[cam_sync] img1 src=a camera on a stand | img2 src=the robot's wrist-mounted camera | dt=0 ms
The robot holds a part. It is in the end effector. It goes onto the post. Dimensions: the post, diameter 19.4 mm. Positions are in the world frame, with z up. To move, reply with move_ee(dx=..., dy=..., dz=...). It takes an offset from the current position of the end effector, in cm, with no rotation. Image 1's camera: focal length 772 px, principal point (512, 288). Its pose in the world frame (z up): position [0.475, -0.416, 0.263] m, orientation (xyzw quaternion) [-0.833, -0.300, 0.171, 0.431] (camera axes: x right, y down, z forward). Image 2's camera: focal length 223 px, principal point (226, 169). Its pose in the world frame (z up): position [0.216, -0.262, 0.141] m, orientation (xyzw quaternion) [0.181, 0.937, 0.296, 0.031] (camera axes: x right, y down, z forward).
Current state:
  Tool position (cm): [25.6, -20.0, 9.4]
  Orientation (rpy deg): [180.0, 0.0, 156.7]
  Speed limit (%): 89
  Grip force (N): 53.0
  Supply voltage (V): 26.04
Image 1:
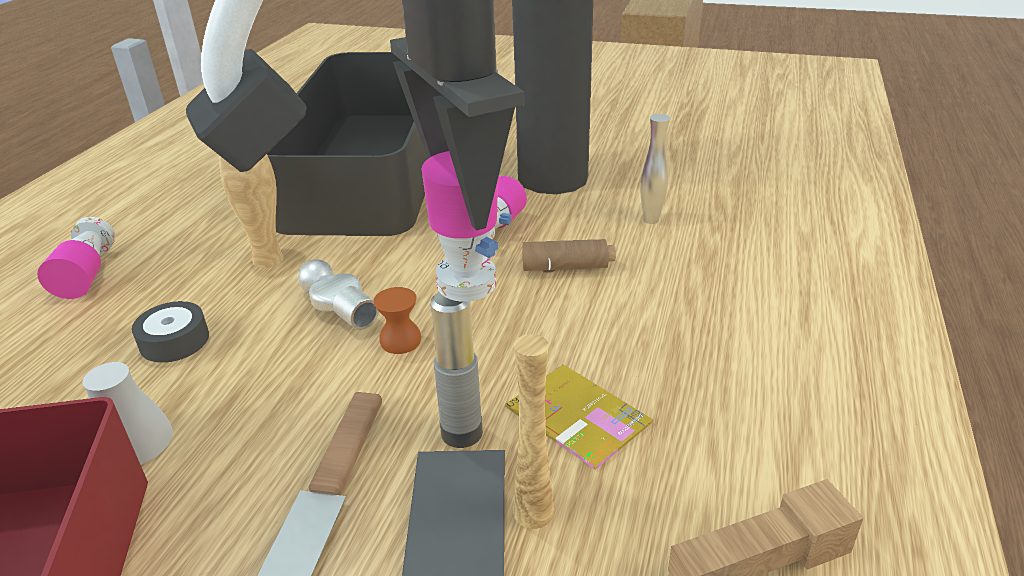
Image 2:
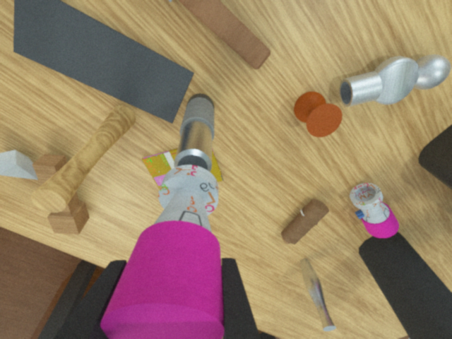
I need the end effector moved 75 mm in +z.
move_ee(dx=0.0, dy=0.0, dz=7.5)
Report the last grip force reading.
53.0 N
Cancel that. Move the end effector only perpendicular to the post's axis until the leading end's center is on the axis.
move_ee(dx=-0.4, dy=-0.8, dz=0.0)
